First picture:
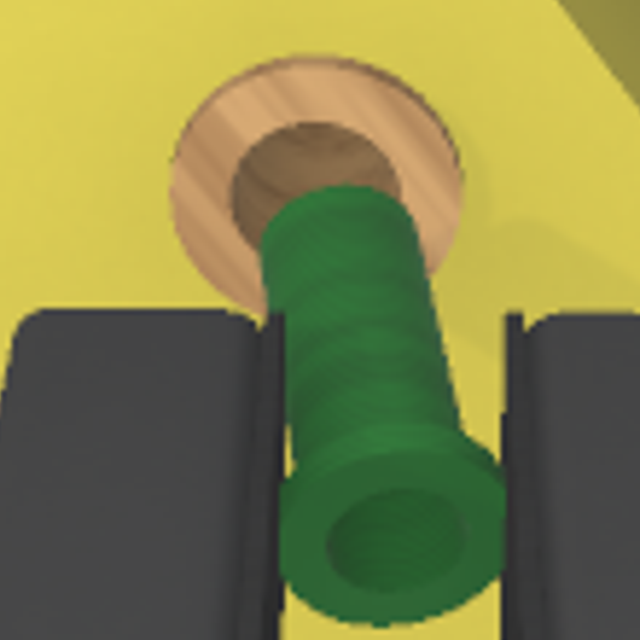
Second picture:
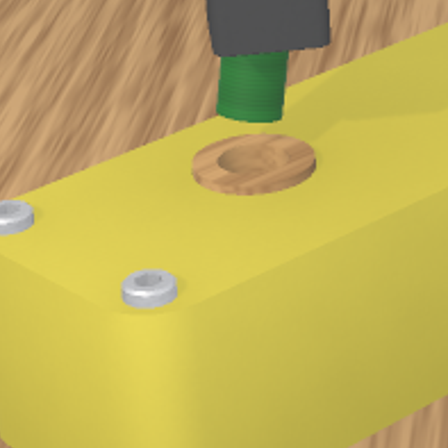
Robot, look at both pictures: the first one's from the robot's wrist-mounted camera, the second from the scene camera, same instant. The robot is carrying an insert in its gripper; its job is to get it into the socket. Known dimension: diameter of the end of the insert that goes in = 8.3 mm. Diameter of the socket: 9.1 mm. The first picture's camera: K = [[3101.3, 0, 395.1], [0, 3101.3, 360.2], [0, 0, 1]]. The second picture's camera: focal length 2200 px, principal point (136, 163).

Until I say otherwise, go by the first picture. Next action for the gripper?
Tilt the insert's back end 9° left and 10° towards the camera, pivoting on its tip. Move the insert 1.3 mm left. Then push it straight in.
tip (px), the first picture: (339, 249)
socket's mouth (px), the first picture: (315, 199)
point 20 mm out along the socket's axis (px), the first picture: (305, 394)
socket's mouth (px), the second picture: (253, 158)
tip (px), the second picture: (249, 114)
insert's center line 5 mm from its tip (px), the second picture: (252, 75)
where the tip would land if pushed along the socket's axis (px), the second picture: (252, 154)
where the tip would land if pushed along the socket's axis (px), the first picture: (341, 199)
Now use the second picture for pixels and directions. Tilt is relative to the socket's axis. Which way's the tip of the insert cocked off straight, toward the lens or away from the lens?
Toward
